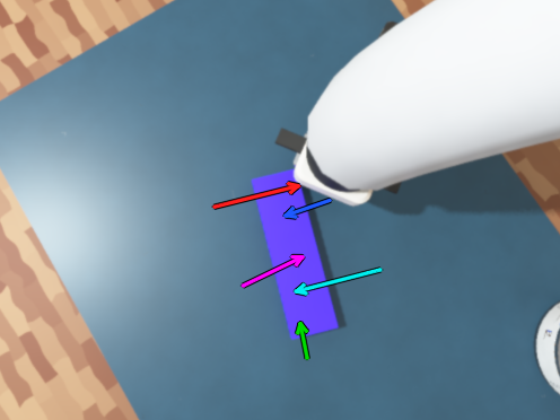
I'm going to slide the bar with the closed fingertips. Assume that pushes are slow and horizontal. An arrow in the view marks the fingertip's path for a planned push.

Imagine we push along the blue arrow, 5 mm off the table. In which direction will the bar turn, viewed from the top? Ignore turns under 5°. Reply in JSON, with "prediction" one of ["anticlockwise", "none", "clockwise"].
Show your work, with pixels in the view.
The push goes from (329, 200) to (285, 215).
In the view, it goes mostly left.
The center of mass is at (293, 251).
The push's line passes above the center of mass.
Pushing left, above the center of mass, turns it counterclockwise.
Answer: {"prediction": "anticlockwise"}
